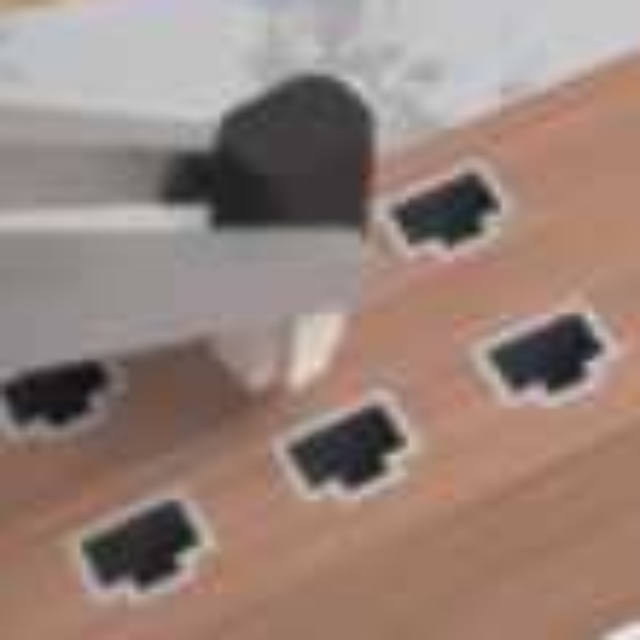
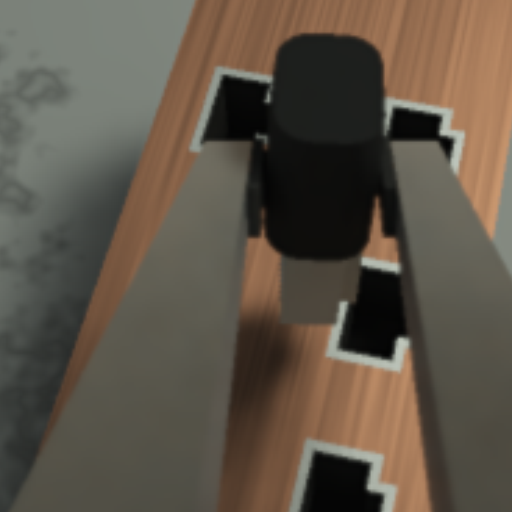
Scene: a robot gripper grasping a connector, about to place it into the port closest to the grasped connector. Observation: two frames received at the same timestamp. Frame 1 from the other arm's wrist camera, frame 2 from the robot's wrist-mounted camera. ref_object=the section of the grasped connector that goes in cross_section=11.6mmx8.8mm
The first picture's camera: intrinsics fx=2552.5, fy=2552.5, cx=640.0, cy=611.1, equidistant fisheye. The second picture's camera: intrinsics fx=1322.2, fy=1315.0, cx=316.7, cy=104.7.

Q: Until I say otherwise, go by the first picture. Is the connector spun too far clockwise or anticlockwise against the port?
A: anticlockwise

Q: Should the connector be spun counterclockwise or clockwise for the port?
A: Clockwise

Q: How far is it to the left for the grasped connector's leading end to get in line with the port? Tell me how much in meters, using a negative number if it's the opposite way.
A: -0.005

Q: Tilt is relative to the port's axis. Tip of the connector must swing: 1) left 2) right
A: 2

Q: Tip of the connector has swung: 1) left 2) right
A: 1

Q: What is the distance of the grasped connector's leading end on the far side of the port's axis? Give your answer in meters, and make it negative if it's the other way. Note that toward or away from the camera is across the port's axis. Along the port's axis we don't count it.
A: +0.006

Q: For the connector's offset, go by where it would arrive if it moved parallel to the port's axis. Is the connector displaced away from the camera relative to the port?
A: Yes

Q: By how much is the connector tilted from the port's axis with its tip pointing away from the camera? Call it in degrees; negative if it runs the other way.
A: -1
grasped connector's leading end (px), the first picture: (276, 348)
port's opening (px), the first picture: (346, 445)
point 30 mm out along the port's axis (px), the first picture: (317, 275)
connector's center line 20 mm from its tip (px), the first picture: (287, 222)
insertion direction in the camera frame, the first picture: [0.00, 0.51, 0.86]
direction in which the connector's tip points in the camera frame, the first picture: [-0.17, 0.56, 0.81]
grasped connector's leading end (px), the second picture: (308, 284)
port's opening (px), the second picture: (374, 311)
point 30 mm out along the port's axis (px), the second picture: (384, 194)
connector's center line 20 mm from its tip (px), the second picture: (319, 176)
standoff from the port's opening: 0.011 m
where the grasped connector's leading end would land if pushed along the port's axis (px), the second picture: (308, 323)
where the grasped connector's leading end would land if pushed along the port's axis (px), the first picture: (288, 409)

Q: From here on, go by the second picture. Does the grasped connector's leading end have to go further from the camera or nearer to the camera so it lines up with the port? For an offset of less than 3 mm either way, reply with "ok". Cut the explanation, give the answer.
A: ok

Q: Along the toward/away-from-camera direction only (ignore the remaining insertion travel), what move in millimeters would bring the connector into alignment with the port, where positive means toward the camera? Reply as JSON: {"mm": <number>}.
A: {"mm": -2}

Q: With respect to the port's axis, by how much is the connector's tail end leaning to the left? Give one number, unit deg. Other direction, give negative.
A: -3
